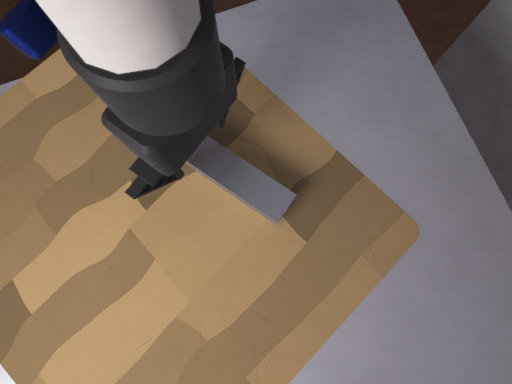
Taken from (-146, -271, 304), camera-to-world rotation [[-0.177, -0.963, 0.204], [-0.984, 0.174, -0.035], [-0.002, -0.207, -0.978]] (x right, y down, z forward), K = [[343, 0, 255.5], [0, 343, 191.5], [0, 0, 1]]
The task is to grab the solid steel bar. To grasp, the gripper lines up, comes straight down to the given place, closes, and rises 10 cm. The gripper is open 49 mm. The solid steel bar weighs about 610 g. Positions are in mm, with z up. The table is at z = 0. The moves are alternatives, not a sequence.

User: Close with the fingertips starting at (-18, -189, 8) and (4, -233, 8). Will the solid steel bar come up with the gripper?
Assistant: No

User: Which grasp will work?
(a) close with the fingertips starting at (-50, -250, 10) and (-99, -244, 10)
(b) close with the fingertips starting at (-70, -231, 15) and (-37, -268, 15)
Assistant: (b)

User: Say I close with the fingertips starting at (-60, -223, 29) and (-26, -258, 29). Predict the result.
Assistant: The fingers miss it, and close on air.

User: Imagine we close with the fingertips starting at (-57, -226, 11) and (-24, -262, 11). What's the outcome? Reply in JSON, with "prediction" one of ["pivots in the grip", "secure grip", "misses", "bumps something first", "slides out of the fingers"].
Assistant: {"prediction": "secure grip"}

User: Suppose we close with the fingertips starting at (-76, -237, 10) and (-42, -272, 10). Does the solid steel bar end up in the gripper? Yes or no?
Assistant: Yes

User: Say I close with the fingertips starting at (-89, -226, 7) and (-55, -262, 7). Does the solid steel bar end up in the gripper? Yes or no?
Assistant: No

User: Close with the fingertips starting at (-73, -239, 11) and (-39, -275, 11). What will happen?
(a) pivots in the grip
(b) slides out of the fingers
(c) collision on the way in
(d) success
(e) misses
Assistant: d

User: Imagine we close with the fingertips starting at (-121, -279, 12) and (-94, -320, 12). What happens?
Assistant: It swings in the fingers, since they grip too far from its center of mass.

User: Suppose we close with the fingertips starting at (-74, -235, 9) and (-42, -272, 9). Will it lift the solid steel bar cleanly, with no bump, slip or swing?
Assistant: Yes
